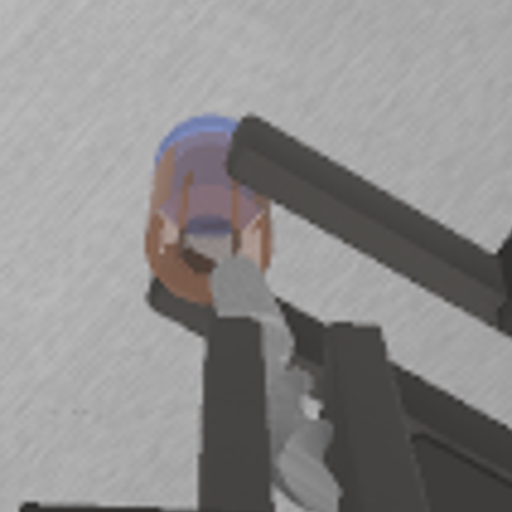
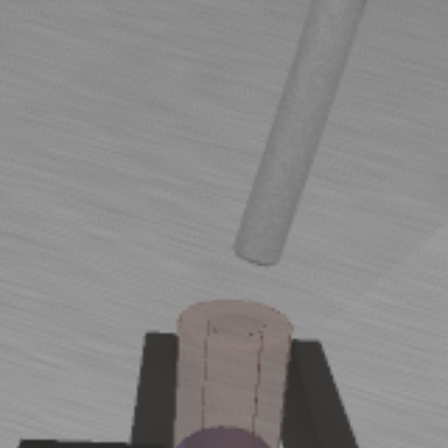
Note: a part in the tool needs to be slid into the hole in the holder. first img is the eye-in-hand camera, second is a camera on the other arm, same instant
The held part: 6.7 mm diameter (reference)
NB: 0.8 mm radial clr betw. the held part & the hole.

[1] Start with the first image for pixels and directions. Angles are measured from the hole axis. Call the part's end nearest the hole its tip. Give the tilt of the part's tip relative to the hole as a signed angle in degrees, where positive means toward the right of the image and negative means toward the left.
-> -4°
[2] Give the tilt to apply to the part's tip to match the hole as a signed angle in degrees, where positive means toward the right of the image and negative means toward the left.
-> +4°
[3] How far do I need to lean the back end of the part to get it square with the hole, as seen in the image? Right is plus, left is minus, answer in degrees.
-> -4°
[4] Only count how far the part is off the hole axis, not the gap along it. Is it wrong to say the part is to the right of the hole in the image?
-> No
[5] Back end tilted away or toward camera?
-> toward
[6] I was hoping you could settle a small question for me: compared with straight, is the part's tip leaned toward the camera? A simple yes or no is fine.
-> No
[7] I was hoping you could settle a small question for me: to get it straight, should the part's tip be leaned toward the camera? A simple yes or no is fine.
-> Yes
